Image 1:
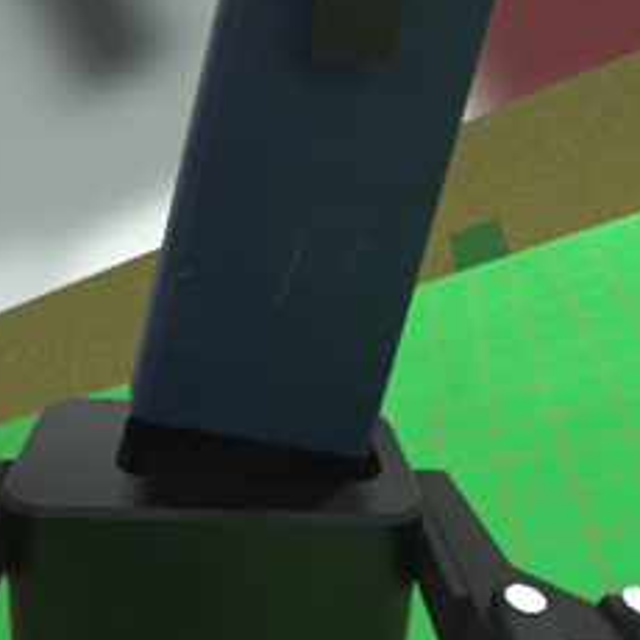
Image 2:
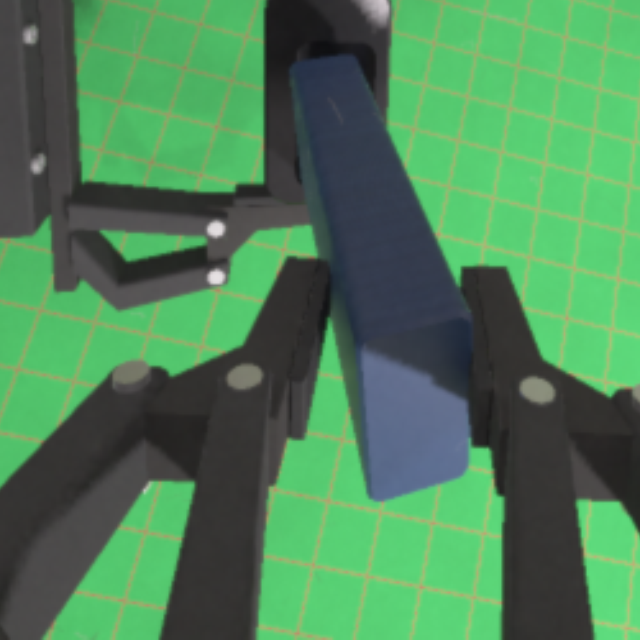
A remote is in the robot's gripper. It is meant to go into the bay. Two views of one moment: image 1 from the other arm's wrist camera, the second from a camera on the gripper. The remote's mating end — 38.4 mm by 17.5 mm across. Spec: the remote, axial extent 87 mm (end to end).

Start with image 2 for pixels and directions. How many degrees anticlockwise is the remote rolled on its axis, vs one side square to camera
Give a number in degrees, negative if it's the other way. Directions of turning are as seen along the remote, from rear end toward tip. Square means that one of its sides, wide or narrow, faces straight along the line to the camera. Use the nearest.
-10
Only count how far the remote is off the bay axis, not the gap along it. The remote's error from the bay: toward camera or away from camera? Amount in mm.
Toward camera, 1 mm.
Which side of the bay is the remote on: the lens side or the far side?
the lens side
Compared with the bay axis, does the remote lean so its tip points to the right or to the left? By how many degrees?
7° left
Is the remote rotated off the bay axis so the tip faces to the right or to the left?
left
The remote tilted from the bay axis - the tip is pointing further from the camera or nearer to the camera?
nearer
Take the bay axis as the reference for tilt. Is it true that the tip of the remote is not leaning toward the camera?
No
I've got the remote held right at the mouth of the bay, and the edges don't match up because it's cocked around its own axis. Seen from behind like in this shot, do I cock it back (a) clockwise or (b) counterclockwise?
a
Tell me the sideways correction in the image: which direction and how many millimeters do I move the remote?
Right, 2 mm
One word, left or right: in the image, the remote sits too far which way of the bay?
left
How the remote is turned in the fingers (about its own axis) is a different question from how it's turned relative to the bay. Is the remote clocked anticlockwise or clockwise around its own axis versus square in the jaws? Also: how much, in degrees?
4° anticlockwise
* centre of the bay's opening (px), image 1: (247, 441)
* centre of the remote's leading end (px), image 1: (244, 419)
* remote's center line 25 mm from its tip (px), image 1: (282, 272)
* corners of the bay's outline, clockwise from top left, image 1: (129, 406), (362, 412), (388, 482), (111, 476)
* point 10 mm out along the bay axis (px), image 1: (250, 387)
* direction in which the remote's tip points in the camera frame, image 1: [-0.23, 0.96, 0.13]
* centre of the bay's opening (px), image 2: (335, 116)
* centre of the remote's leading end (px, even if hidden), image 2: (327, 120)
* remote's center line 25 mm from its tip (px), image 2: (344, 174)
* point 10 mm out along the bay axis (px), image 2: (336, 128)
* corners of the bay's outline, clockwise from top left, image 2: (296, 41), (377, 42), (371, 187), (294, 188)
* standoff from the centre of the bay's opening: 5 mm
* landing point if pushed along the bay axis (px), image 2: (327, 113)
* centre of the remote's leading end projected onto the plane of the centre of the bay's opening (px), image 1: (243, 448)
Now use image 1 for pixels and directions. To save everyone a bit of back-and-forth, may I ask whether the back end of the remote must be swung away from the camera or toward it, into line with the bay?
Toward
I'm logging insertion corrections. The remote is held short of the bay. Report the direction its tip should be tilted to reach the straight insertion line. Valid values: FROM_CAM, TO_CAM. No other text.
FROM_CAM
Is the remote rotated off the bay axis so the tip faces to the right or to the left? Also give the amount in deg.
12° left
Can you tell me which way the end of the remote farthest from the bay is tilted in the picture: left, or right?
Right
